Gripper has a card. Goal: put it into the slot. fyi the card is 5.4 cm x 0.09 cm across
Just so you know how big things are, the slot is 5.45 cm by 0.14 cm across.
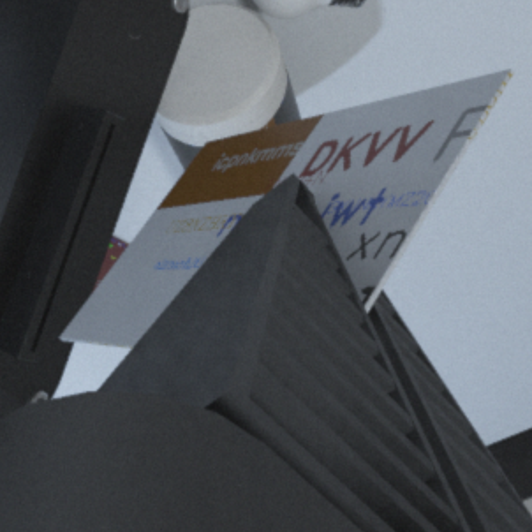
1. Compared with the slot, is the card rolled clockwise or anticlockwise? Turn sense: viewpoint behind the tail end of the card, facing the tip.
Clockwise
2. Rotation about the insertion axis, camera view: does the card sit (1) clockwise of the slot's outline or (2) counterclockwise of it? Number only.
1
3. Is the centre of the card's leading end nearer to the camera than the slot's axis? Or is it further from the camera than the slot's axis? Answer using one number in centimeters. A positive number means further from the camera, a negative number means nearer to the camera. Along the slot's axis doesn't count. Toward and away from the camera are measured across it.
-0.2
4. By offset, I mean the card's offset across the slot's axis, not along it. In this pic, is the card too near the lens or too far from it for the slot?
Too near
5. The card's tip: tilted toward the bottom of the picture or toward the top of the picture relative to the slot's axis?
Down
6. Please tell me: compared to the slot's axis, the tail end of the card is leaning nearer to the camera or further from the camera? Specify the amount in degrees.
Nearer, 18 degrees
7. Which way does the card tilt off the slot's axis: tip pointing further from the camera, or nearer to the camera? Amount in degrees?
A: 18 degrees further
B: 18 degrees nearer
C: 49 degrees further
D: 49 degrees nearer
A
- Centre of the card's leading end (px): (137, 236)
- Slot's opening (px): (73, 237)
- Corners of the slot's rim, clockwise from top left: (109, 127), (114, 129), (36, 348), (31, 347)
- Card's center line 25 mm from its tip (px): (198, 230)
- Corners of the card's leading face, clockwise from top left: (202, 146), (205, 149), (66, 334), (63, 332)
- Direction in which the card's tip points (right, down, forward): [-0.51, 0.05, 0.86]
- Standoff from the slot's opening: 2.2 cm
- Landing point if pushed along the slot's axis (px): (74, 214)
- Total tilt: 21 degrees
